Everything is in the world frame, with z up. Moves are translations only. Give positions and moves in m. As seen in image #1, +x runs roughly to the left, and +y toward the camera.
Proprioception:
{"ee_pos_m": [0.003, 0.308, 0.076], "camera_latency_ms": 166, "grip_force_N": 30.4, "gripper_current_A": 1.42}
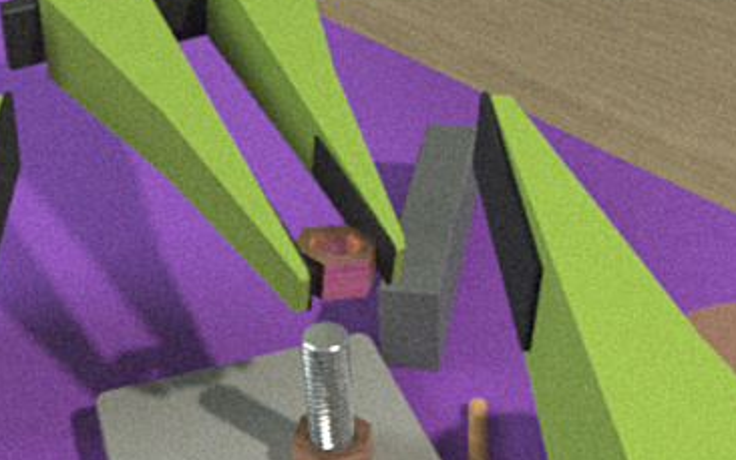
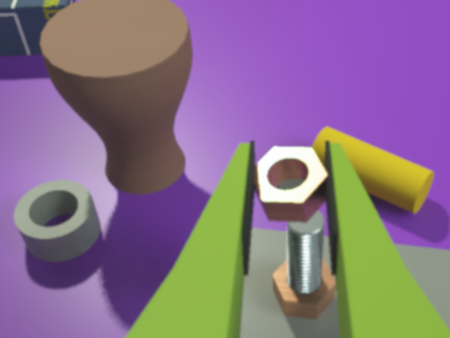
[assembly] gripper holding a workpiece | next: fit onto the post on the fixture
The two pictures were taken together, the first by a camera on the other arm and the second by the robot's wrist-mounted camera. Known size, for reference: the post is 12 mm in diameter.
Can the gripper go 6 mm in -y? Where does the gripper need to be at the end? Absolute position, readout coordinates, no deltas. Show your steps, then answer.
Now at [0.003, 0.308, 0.076]
Move by [0.000, -0.006, 0.000]
x: 0.003 + 0.000 = 0.003
y: 0.308 - 0.006 = 0.302
z: 0.076 + 0.000 = 0.076
Answer: [0.003, 0.302, 0.076]
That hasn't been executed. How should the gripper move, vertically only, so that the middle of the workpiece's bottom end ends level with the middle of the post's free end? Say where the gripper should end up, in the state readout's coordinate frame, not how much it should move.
[0.003, 0.308, 0.062]
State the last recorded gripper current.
1.42 A
